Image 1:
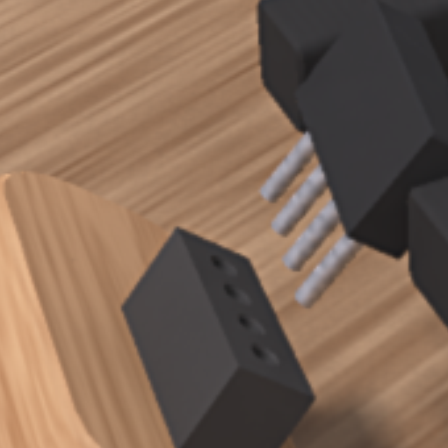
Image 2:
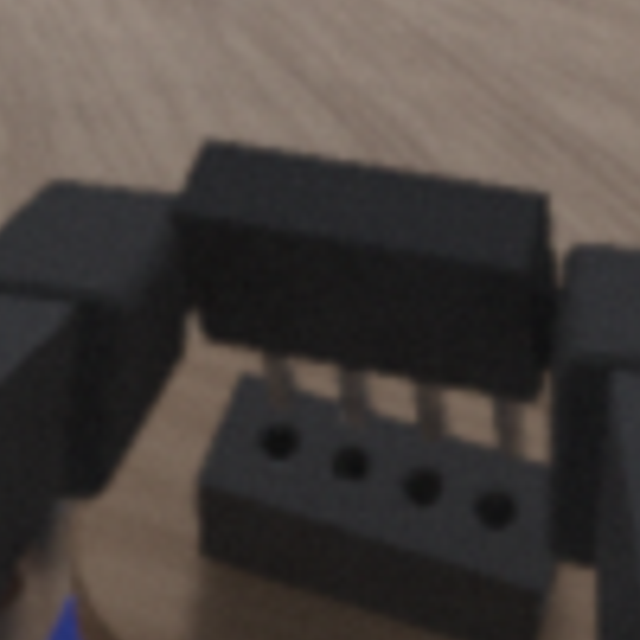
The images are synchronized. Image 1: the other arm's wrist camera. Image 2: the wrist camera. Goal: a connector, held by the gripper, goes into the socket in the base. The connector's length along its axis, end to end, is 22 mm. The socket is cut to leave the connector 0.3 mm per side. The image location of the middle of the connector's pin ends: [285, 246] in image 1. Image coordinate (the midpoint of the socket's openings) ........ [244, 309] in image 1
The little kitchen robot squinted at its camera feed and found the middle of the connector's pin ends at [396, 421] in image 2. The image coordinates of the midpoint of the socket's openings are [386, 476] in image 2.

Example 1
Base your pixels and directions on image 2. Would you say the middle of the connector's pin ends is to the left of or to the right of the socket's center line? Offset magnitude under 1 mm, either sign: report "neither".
neither

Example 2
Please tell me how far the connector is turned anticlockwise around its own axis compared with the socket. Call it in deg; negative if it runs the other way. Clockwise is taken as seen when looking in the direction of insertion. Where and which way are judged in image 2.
+2

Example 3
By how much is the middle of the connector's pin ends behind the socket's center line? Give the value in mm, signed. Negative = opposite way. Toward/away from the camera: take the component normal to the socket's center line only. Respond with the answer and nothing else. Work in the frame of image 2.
-0.2

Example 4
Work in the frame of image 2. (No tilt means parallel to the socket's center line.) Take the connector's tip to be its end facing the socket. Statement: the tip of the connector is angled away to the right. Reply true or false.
true

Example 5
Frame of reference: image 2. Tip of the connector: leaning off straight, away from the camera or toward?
Toward

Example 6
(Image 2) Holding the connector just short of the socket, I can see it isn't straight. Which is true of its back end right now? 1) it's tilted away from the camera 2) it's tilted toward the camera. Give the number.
1

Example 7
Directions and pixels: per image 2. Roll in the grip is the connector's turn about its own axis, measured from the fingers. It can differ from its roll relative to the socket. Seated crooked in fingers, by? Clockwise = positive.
+9°

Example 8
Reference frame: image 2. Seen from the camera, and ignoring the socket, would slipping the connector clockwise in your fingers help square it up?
No
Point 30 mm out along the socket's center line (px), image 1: [425, 53]
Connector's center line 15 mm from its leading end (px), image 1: [381, 130]
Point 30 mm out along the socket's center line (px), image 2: [397, 201]
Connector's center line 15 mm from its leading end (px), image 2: [370, 276]
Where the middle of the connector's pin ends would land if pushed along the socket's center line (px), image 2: [394, 480]
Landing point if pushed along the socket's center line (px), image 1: [243, 306]
